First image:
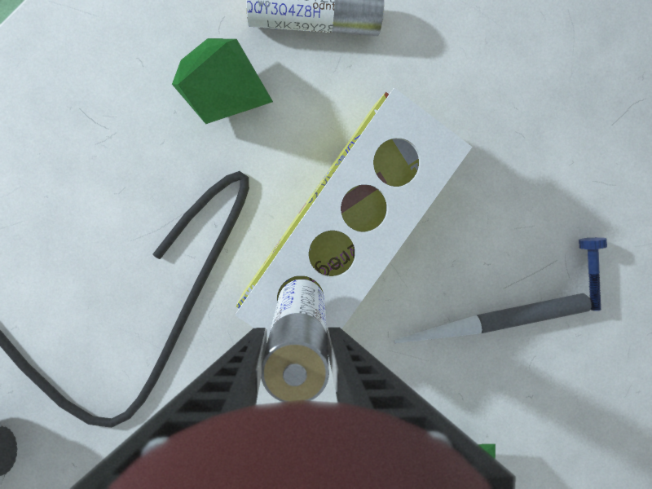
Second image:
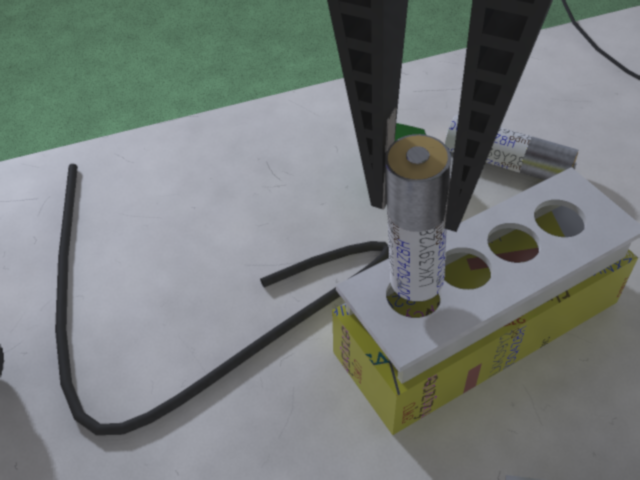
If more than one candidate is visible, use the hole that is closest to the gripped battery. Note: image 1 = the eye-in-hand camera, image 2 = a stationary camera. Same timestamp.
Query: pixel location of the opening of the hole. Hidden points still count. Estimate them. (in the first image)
x=300, y=298
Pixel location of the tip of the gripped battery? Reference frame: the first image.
x=301, y=301
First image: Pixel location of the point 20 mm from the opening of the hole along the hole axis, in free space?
x=301, y=309
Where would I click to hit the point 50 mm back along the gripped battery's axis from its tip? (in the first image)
x=297, y=346
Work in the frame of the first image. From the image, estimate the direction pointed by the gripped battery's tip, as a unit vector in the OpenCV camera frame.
[-0.02, -0.20, 0.98]
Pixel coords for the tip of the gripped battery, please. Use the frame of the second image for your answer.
x=417, y=279
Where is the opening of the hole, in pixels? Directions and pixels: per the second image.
x=413, y=295
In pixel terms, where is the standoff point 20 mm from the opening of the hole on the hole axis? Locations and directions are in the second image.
x=417, y=264
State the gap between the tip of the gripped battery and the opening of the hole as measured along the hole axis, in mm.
9.6 mm
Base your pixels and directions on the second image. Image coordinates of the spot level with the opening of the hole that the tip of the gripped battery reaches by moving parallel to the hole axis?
x=415, y=293
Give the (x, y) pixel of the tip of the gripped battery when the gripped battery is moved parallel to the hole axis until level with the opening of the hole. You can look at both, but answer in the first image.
x=301, y=296
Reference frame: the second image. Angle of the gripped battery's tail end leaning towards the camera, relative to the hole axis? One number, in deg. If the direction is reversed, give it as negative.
4
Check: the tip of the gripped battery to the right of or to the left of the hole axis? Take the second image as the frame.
Right
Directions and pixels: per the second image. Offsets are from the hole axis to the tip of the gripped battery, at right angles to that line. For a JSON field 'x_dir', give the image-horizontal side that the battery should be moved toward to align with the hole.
left
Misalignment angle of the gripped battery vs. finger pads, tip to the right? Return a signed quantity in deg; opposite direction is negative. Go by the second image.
2
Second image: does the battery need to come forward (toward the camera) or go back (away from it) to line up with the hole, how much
forward, 0.9 mm
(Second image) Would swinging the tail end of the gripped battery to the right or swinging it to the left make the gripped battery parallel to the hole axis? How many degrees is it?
Right, 4 deg
